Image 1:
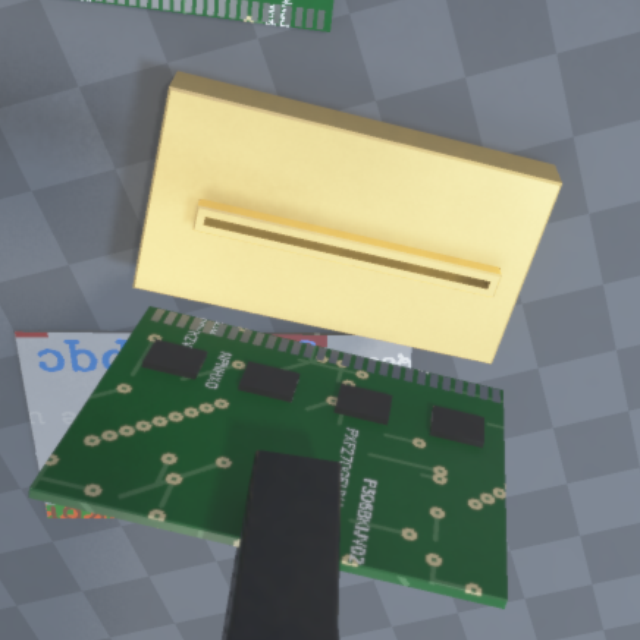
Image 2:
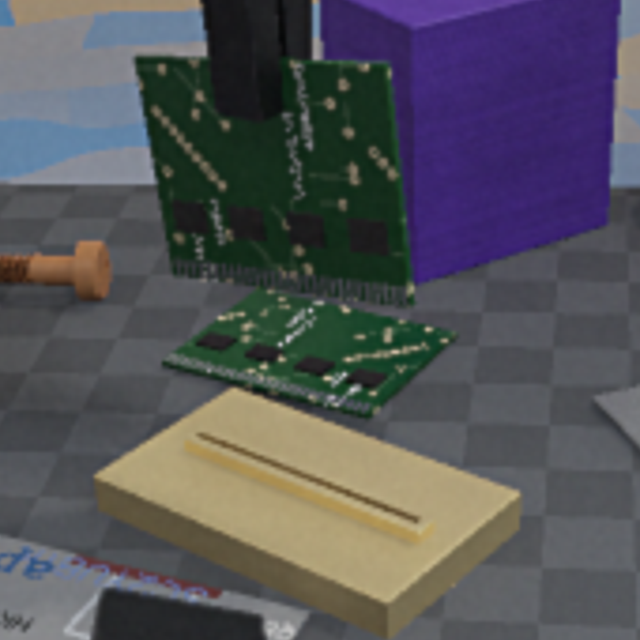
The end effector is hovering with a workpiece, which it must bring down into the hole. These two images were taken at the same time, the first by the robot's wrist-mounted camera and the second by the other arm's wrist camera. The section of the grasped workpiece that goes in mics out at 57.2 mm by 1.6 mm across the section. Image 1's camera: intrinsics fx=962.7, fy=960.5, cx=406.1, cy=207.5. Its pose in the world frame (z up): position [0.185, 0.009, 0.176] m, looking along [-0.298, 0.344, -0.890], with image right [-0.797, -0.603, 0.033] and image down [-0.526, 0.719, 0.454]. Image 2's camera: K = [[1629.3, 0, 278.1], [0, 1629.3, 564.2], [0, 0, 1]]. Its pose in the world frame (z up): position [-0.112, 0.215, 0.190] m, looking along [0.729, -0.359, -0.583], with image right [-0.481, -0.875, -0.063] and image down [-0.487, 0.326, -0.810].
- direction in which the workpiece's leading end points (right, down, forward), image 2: [0.14, 0.86, 0.49]
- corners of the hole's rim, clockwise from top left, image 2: (197, 436), (203, 432), (420, 518), (414, 522)
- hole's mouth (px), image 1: (350, 254)

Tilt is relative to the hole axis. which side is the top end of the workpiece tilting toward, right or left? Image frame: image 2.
left
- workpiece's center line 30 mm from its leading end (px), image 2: (265, 133)
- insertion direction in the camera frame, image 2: [0.06, 0.81, 0.58]
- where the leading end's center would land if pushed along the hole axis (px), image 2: (299, 462)
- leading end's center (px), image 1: (326, 351)
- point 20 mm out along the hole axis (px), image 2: (298, 388)
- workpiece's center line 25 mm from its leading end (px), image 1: (297, 450)
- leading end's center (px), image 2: (287, 289)
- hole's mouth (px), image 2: (303, 475)
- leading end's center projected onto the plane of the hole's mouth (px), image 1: (334, 234)
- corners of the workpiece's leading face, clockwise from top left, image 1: (155, 306), (498, 388), (495, 396), (154, 315)

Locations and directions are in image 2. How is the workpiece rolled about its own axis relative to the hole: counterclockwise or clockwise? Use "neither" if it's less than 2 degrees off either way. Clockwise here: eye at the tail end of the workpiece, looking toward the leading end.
counterclockwise

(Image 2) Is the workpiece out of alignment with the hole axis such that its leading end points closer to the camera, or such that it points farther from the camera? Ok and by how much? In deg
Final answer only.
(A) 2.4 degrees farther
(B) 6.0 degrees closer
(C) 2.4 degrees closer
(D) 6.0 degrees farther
B

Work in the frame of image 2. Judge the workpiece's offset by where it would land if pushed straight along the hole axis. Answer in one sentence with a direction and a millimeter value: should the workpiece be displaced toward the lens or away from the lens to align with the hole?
It should be displaced 5.2 mm toward the lens.
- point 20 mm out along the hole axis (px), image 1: (347, 309)
